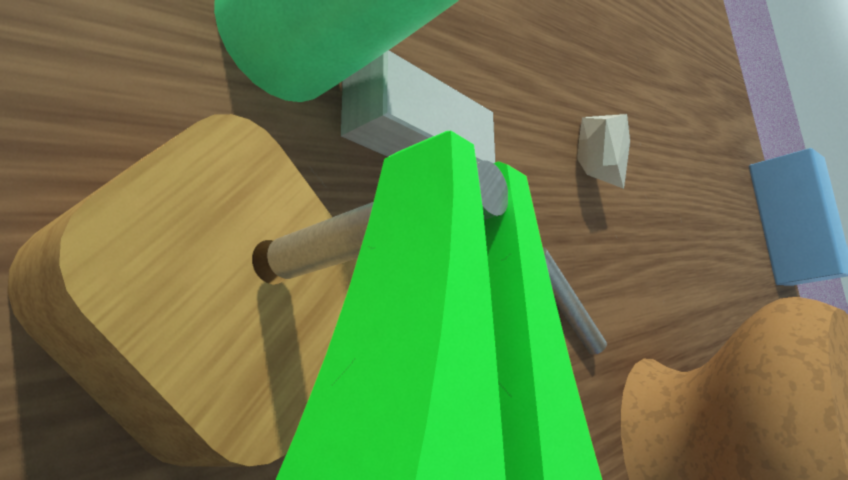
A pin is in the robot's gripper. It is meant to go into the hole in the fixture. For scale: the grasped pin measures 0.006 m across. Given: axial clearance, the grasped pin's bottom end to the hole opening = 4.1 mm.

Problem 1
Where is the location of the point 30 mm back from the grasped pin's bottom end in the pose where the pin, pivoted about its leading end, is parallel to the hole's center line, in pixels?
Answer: (445, 203)

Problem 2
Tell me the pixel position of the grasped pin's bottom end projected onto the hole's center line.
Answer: (288, 256)

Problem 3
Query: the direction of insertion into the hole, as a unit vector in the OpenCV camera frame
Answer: [-0.73, 0.22, 0.64]

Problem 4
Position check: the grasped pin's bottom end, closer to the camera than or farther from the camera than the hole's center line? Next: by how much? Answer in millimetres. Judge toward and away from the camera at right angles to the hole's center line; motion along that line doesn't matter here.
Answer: Closer, 0.5 mm

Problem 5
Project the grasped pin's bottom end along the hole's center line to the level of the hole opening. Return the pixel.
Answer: (268, 263)

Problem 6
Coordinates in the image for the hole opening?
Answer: (271, 261)

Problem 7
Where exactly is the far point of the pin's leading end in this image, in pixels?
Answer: (301, 252)

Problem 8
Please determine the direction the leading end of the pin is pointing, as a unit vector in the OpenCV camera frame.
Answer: [-0.73, 0.22, 0.64]

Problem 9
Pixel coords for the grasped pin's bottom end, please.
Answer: (285, 258)
